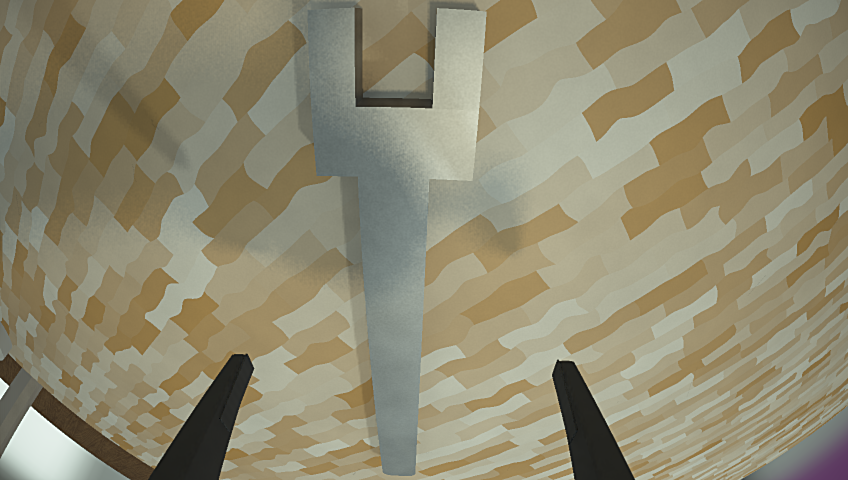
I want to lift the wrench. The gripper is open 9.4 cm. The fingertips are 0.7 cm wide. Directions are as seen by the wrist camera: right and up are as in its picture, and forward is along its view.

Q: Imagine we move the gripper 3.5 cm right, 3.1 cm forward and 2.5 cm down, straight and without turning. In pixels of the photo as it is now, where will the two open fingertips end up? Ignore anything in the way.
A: [373, 401] and [604, 393]

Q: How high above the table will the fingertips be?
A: 3.9 cm

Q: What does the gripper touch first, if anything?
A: Nothing

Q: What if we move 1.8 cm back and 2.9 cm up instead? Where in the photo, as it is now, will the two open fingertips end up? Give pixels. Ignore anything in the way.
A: [216, 273] and [583, 276]

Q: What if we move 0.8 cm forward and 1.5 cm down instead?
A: [265, 396] and [542, 402]

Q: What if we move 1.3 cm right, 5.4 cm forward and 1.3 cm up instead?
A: [328, 298] and [544, 299]

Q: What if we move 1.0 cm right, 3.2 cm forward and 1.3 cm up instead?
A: [308, 305] and [554, 306]
